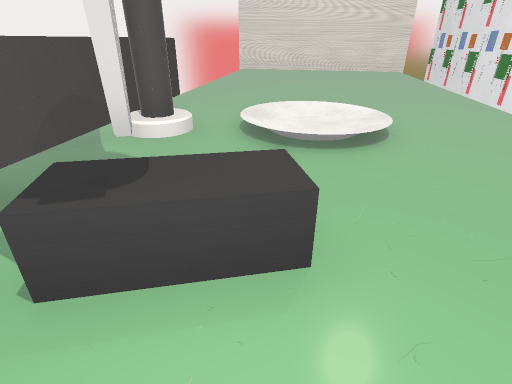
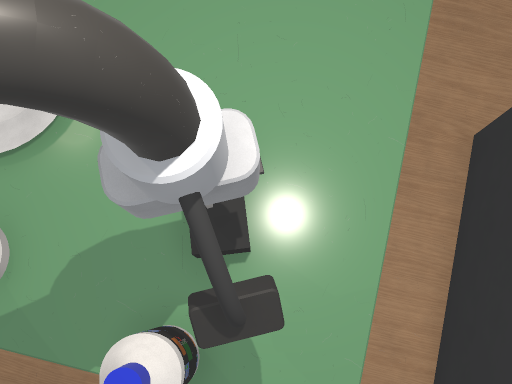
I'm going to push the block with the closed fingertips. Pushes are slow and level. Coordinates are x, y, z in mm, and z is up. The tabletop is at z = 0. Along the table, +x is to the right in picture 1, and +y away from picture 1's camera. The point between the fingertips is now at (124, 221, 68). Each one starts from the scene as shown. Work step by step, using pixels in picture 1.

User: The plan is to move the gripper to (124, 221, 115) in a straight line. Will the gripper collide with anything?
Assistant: Path of the gripper's tip: (124, 133) to (104, 30)
Height above the table: 68 mm to 115 mm
Nothing is in the way.
Answer: No.

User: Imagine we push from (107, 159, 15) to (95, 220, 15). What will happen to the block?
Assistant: Center of mass: (179, 213)
Path: (45, 305) to (89, 223)
Looking along the push, its line passes 52 mm left of the center of mass.
Pushing on the left turns it clockwise.
Answer: It slides, and turns clockwise by about 35° (seen from above).

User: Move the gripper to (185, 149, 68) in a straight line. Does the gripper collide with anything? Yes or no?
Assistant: Path of the gripper's tip: (124, 133) to (235, 201)
Height above the table: 68 mm to 68 mm
Nothing is in the way.
Answer: No

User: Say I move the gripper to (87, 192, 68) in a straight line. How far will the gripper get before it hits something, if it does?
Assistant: Path of the gripper's tip: (124, 133) to (9, 152)
Height above the table: 68 mm to 68 mm
Nothing is in the way.
Answer: All the way

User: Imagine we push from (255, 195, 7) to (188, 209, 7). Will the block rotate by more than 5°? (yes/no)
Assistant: Center of mass: (179, 213)
Path: (377, 263) to (248, 247)
The line of the push goes through the center of mass.
That leaves almost no lever to turn it.
Answer: no
